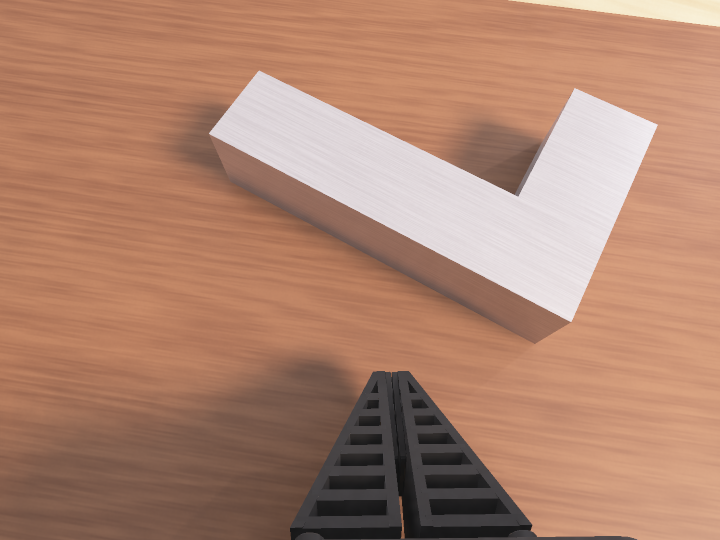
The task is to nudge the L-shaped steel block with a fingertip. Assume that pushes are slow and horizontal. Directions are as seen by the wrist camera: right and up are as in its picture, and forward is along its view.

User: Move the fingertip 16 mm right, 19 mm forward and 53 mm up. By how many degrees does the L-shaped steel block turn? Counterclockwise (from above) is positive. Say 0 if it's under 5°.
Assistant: 0

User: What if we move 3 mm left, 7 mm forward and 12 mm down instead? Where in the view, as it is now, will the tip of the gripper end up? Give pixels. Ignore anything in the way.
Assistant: [378, 425]

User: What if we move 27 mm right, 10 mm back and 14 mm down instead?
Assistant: [502, 454]

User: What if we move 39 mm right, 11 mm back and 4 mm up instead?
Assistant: [549, 386]
